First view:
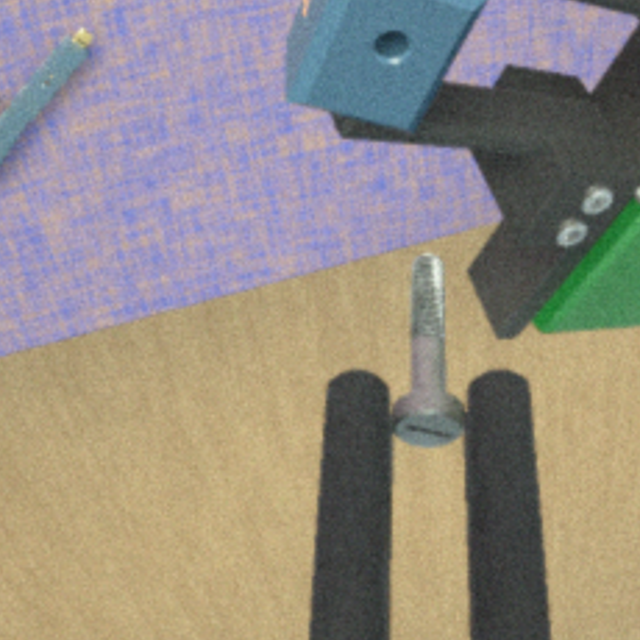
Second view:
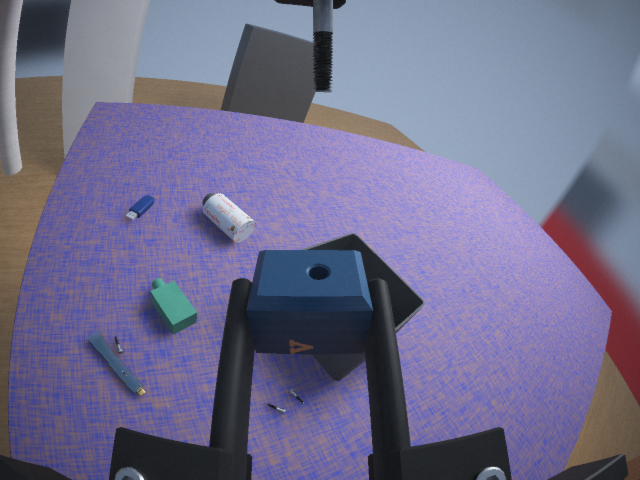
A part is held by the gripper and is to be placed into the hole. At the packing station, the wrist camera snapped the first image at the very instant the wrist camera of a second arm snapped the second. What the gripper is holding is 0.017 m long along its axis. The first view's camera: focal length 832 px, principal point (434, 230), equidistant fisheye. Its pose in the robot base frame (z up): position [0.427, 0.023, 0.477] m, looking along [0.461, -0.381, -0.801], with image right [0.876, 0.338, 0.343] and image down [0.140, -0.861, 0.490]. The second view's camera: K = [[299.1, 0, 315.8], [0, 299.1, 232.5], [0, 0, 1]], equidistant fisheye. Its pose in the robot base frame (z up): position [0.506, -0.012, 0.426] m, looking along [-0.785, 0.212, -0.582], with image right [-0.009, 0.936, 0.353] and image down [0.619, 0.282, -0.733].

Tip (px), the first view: (427, 264)
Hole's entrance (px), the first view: (392, 47)
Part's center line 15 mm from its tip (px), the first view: (428, 405)
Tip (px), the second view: (322, 92)
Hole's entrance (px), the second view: (318, 271)
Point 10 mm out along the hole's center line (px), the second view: (319, 228)
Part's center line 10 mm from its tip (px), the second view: (322, 27)
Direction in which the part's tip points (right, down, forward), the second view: [0.00, 0.90, 0.44]
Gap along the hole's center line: 33.7 mm
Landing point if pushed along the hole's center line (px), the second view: (318, 271)
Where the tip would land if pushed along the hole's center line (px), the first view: (392, 47)

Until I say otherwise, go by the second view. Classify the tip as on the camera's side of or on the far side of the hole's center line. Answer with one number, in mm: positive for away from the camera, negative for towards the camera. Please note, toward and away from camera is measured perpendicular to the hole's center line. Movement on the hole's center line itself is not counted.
0.0

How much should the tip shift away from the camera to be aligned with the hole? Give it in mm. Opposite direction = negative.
0.0

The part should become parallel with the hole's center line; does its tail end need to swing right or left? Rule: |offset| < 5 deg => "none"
none

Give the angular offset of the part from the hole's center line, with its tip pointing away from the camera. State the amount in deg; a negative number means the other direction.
-7.4
